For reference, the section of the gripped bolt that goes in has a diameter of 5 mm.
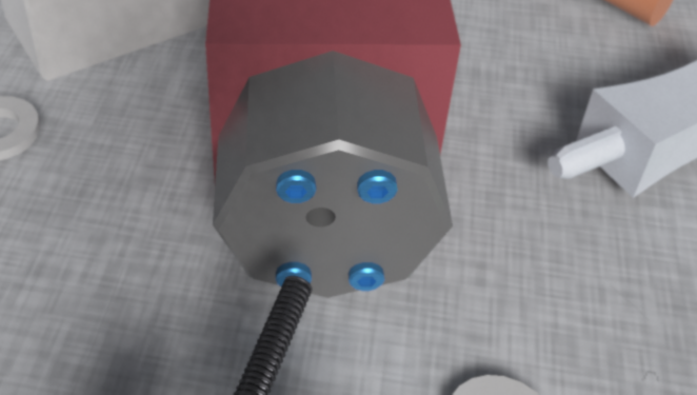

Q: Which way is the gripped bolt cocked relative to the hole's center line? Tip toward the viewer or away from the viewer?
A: toward

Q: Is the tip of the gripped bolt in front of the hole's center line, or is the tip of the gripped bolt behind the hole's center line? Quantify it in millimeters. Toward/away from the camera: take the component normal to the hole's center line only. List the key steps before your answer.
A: Tip at (298, 284), hole at (320, 217)
Gap along the axis ≈ 18.5 mm
Pushed straight in, it lands at (297, 198)
Its miss has a component of 19.9 px toward the viewer
Scale that way ≈ 3.73 px/mm
Offset = 19.9 / 3.73 = 5.3 mm
So: 5.3 mm in front

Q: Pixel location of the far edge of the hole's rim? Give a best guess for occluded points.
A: (320, 227)

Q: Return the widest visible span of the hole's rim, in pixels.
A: 30

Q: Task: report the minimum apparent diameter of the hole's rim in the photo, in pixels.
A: 19

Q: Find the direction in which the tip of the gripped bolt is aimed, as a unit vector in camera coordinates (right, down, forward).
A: [0.36, -0.70, 0.62]

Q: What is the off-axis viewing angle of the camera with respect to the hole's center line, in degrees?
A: 49

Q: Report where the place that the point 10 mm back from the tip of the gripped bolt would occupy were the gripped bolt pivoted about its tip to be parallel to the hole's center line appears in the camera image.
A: (299, 337)
